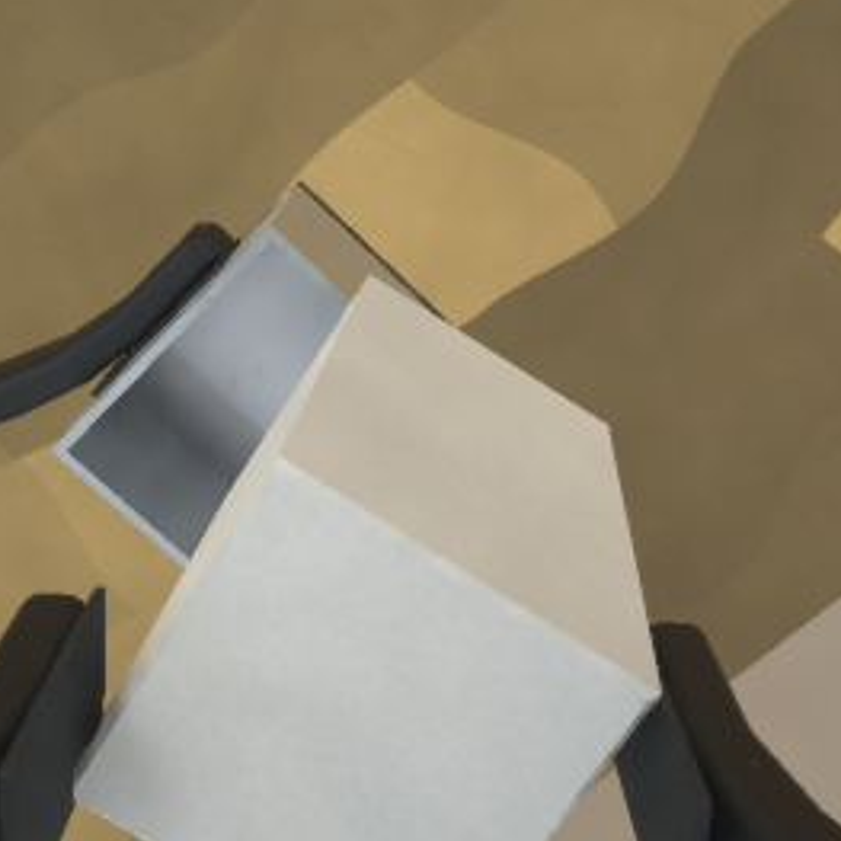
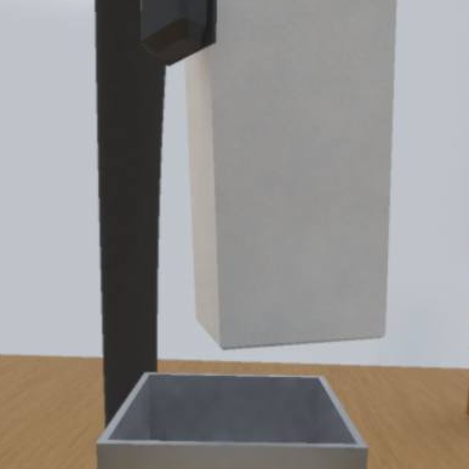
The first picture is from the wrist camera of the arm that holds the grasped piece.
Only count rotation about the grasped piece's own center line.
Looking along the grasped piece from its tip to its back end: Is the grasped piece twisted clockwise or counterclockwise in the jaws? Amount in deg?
29 degrees counterclockwise
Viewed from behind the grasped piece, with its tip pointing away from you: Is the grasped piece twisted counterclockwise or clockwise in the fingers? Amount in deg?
29 degrees clockwise
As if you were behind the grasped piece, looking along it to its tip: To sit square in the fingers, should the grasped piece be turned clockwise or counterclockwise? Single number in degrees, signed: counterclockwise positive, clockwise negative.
+29
